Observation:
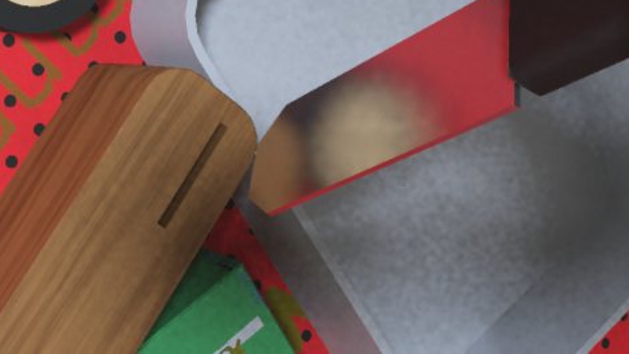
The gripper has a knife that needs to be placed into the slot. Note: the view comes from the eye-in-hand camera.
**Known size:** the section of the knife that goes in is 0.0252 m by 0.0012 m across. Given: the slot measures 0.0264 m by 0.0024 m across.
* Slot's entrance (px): (193, 174)
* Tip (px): (254, 170)
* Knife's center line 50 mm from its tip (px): (438, 79)
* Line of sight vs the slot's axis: 28 degrees
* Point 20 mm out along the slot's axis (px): (237, 187)
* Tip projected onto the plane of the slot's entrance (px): (207, 159)
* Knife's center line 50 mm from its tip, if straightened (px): (413, 208)

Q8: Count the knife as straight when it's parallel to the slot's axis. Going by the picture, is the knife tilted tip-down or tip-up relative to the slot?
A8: tip-down

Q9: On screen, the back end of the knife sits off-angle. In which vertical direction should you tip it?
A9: Down

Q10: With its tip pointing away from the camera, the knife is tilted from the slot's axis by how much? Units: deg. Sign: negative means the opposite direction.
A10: -5

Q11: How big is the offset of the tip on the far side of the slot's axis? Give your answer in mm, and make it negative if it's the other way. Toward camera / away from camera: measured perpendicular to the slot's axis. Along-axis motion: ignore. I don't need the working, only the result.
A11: 3

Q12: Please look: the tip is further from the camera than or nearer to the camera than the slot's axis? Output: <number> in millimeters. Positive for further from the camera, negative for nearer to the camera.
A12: 3

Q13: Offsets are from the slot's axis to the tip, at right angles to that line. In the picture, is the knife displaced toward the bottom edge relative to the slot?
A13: No

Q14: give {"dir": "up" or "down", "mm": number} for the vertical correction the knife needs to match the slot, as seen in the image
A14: {"dir": "down", "mm": 4}

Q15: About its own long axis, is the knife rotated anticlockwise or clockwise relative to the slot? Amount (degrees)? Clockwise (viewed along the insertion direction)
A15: Anticlockwise, 6 degrees
